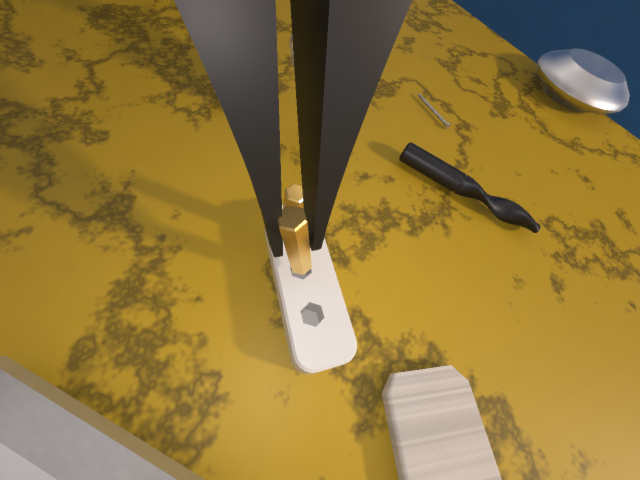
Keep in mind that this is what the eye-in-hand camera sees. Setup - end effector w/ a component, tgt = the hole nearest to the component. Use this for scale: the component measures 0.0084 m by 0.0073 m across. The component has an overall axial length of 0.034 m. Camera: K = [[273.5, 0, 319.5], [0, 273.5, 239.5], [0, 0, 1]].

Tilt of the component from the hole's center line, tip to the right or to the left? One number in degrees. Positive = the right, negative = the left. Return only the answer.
9.8
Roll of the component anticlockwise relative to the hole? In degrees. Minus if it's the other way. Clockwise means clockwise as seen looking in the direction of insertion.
0.3
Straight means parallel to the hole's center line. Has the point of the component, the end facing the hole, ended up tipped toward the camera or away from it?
Away from it
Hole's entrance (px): [300, 268]
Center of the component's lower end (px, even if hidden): [301, 265]
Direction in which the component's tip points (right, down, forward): [0.01, 0.44, 0.90]
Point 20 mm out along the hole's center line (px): [308, 244]
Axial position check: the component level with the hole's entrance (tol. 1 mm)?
No
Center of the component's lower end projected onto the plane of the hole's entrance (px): [299, 270]
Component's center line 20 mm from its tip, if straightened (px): [308, 239]
